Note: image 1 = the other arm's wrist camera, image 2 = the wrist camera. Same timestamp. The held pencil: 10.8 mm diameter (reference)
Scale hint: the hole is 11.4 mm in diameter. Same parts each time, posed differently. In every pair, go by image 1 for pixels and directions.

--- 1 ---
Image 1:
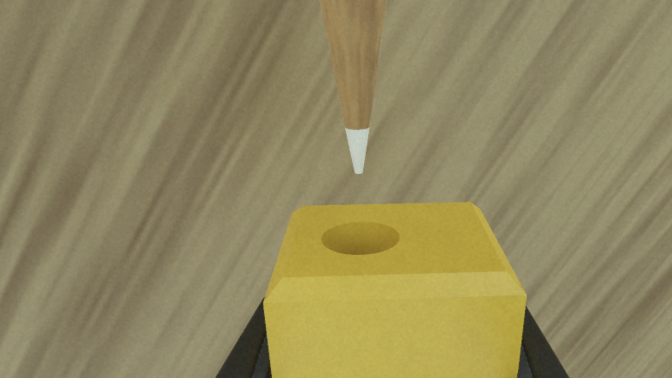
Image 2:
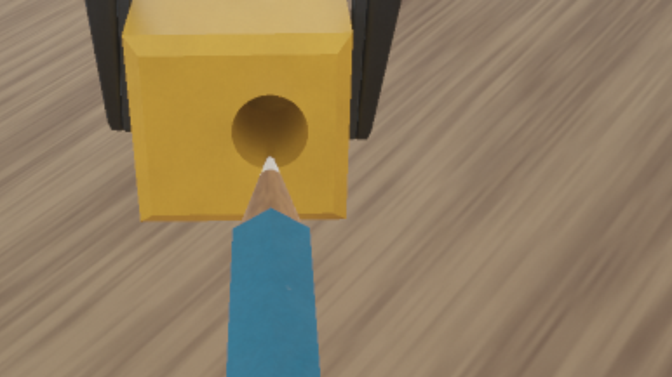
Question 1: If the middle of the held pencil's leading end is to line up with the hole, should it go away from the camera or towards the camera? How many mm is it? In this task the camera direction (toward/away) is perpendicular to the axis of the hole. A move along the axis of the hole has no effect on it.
0.0 mm
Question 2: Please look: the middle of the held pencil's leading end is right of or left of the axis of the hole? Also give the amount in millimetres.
0.0 mm
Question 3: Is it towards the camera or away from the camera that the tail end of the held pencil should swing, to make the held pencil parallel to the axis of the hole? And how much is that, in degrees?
0 degrees
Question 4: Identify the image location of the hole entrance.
[360, 237]
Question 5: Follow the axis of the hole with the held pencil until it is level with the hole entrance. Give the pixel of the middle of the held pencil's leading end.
[360, 237]
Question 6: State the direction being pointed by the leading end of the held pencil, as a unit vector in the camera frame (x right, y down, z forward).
[0.00, 0.91, 0.41]

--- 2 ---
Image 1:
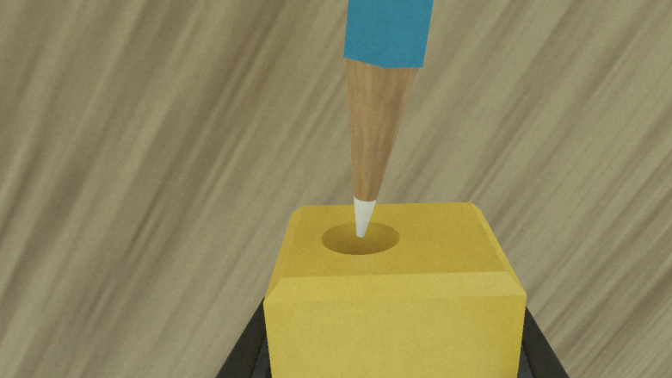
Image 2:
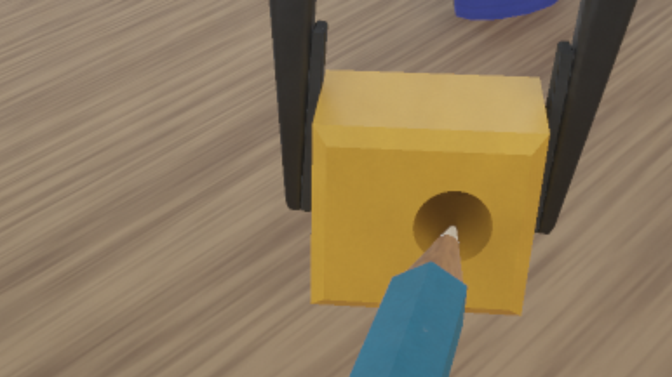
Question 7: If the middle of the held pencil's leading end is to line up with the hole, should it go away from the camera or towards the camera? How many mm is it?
0.2 mm towards
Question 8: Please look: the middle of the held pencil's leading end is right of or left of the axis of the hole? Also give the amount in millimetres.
0.0 mm
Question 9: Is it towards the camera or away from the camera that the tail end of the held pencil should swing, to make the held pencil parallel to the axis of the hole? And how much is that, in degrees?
6 degrees away
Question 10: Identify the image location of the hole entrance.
[360, 237]
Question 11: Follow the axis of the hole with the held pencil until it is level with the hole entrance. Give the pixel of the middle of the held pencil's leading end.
[360, 236]
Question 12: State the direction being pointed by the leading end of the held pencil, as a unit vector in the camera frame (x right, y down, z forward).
[-0.14, 0.86, 0.49]
